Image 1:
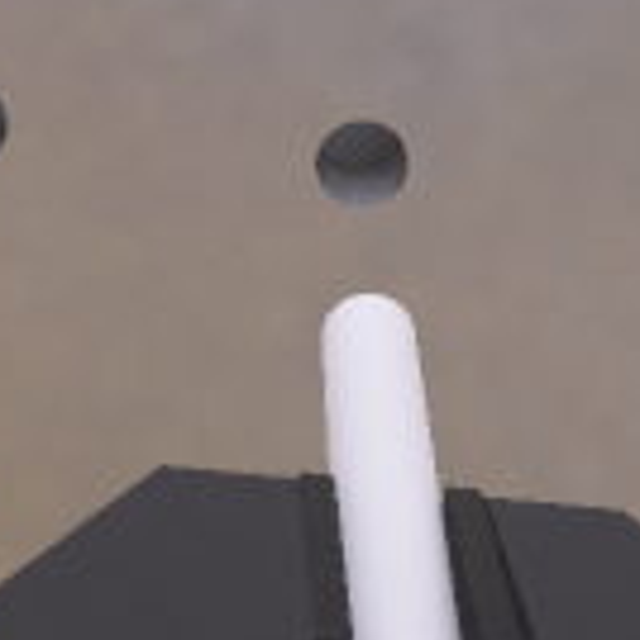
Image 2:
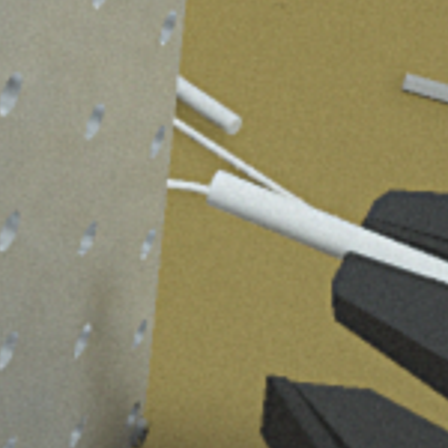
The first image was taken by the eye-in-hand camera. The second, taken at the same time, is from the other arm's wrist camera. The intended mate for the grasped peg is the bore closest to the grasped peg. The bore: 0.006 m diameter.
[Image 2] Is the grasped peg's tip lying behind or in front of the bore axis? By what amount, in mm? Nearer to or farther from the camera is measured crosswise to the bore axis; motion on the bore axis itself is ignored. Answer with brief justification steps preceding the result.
Image 2: tip at (214, 187), bore at (94, 121)
Image 1: tip at (368, 338), bore at (362, 164)
Let g be the gap along the axis, d the offset away from image 2's camera, and s the offset downward in image 2
s ≈ 2.4 mm
In image 2 it looks 19.6 mm out along the axis: 0.95 g + 0.31 d = 19.6
In image 1 it looks 9.8 mm out along the axis: 0.33 g + 0.81 d + 0.48 s = 9.8
Solving: g = 19.8 mm, d = 2.6 mm
Answer: 2.6 mm behind
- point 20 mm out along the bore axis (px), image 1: (376, 281)
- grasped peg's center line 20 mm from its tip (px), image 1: (385, 502)
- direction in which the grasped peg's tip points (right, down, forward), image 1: [0.01, -0.16, 0.99]
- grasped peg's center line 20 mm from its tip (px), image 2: (346, 242)
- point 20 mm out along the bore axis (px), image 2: (217, 170)
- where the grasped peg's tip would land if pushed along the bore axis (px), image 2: (93, 138)
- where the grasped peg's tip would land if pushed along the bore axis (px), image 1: (355, 215)
